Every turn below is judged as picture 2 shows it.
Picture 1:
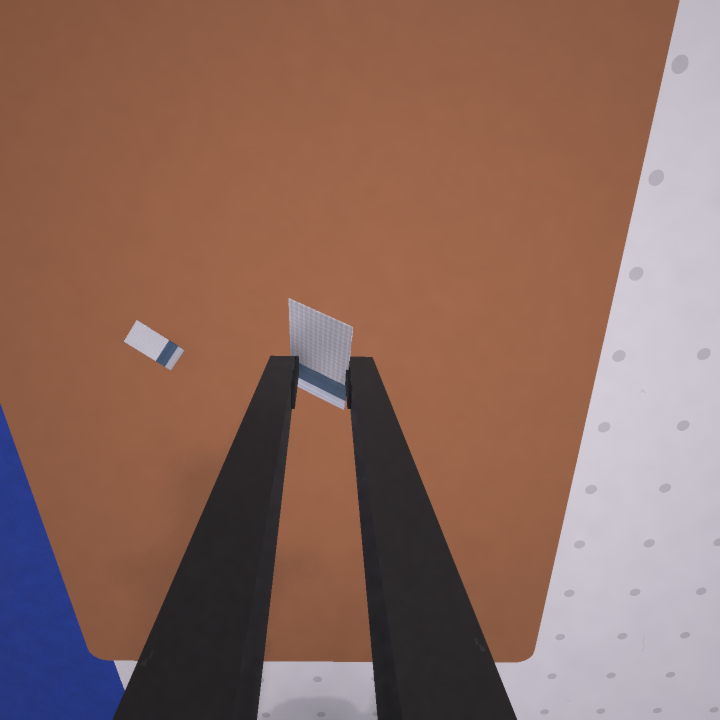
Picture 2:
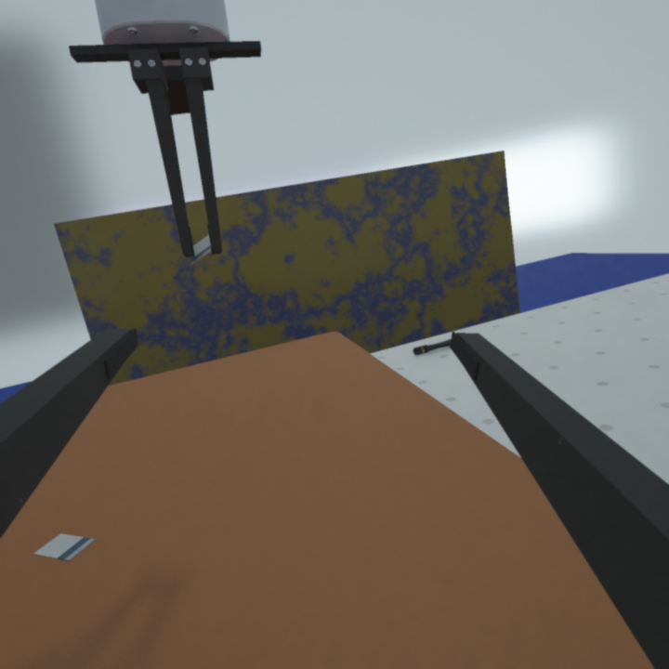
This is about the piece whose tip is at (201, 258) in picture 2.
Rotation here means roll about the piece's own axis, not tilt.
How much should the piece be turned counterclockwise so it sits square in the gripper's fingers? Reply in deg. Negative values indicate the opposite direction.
-31
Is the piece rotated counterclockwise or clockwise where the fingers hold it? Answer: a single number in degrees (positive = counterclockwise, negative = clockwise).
31
